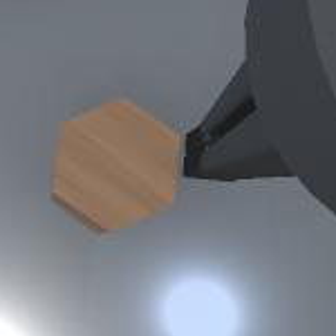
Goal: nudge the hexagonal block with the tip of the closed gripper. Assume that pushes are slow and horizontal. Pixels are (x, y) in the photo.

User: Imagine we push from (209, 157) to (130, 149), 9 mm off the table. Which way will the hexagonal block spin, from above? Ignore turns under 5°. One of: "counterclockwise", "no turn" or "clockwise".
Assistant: counterclockwise
